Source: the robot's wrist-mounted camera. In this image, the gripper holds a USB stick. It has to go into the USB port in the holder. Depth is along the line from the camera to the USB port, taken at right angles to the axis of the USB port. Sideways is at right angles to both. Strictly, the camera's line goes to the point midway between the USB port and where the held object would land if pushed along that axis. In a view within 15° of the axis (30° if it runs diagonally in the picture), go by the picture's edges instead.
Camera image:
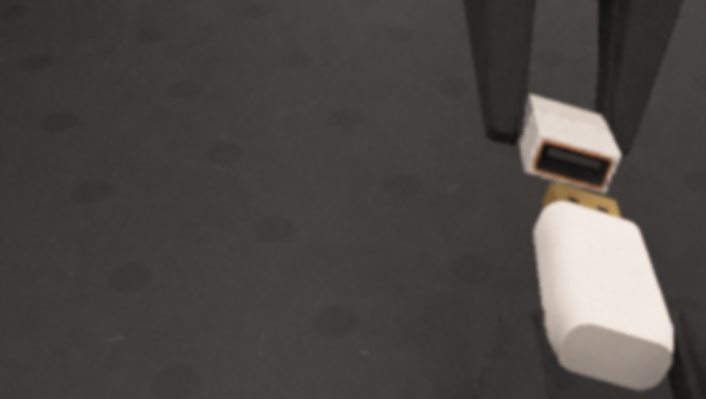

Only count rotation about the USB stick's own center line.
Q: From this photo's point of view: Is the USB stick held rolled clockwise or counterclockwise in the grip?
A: Clockwise

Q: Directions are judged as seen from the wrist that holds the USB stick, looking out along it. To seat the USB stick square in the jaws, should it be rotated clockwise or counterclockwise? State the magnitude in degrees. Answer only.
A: 18° counterclockwise

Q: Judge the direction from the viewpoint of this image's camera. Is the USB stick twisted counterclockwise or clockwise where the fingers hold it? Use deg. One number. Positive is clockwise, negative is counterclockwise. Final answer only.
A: 18

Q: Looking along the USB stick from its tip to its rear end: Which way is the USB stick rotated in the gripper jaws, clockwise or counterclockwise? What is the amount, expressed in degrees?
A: 18° counterclockwise
